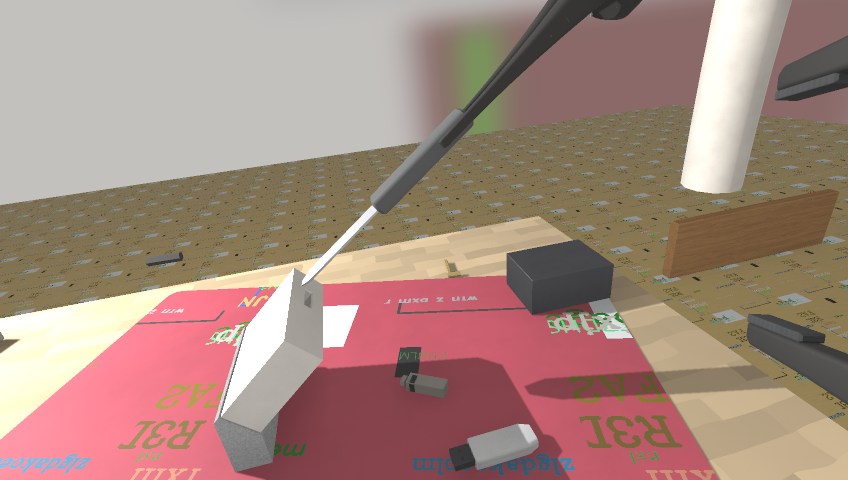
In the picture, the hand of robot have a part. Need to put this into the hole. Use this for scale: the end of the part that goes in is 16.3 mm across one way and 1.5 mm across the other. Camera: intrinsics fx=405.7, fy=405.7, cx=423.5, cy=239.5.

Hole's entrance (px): (308, 298)
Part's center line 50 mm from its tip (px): (352, 232)
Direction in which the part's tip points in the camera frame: [-0.70, 0.70, 0.13]
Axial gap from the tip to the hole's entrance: 4 mm
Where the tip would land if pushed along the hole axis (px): (298, 288)
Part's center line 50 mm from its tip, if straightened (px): (347, 228)
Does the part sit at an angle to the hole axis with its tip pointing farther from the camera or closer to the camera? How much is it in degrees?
Closer, 1 degree
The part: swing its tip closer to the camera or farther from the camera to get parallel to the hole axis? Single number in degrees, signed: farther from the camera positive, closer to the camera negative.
1
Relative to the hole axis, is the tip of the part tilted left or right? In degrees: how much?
Left, 5 degrees
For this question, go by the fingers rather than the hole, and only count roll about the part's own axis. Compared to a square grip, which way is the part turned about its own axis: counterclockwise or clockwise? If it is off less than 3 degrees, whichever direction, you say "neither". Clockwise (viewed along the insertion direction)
Counterclockwise
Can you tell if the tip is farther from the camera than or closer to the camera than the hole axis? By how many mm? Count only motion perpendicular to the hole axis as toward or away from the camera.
Farther, 3 mm
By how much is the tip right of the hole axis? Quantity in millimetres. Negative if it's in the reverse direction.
-10
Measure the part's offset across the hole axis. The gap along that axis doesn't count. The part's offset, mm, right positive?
-10 mm
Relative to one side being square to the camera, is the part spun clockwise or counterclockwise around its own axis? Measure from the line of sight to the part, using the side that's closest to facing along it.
Counterclockwise
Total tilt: 5 degrees
